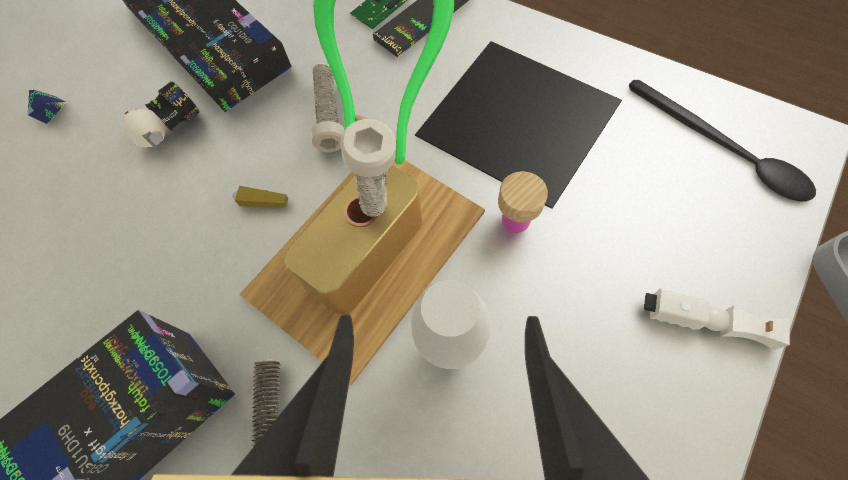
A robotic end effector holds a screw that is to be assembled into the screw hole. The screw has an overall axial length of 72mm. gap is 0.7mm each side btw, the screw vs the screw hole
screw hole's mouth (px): (361, 210)
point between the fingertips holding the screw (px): (373, 162)
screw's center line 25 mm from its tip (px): (371, 186)
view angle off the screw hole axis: 29°
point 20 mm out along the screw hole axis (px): (355, 193)
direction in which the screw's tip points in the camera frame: [-0.07, 0.33, 0.94]
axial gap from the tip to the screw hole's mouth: 6 mm
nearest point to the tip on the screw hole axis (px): (359, 205)
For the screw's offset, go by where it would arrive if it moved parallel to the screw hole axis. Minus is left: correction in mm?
-8 mm
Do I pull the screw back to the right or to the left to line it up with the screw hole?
left
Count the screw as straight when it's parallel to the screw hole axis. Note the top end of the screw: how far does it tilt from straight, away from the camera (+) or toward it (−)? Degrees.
-7°
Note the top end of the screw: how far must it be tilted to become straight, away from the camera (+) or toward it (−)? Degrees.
7°
